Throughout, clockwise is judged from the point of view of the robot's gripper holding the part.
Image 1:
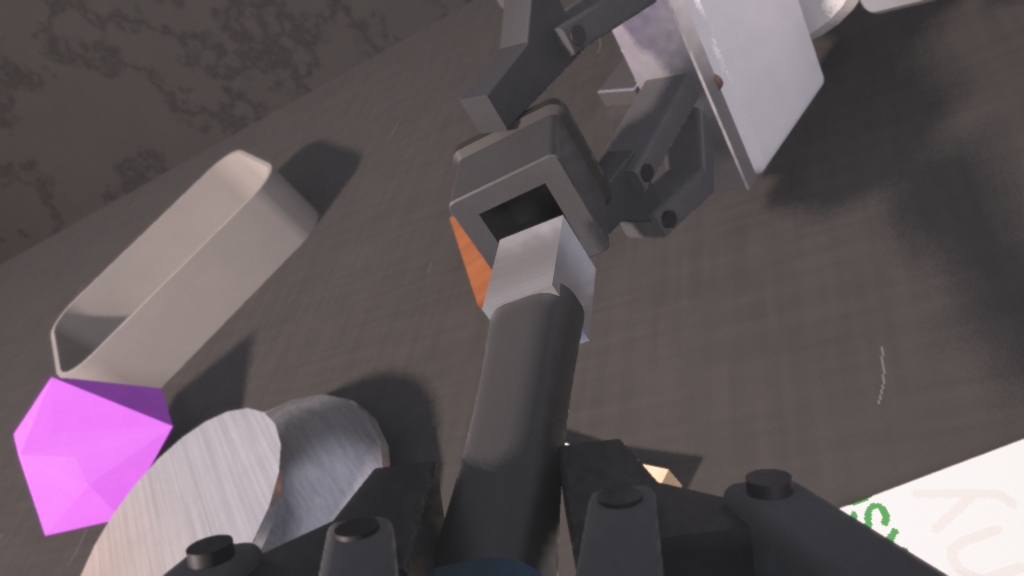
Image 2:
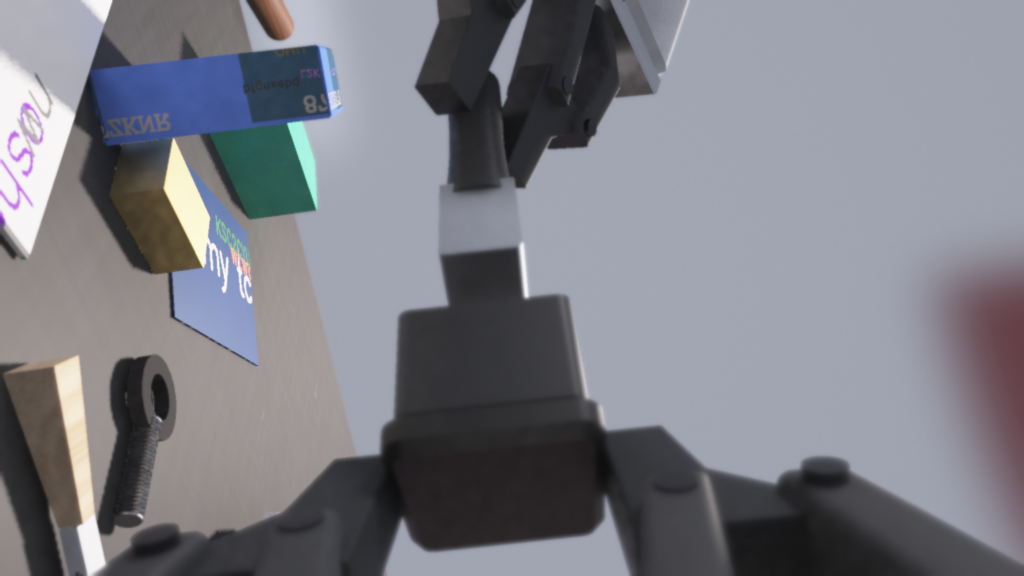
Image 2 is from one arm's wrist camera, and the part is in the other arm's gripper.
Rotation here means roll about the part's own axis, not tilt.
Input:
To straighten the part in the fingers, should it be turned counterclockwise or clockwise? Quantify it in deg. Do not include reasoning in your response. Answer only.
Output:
Clockwise, 24 deg
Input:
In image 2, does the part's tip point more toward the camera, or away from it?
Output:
Toward
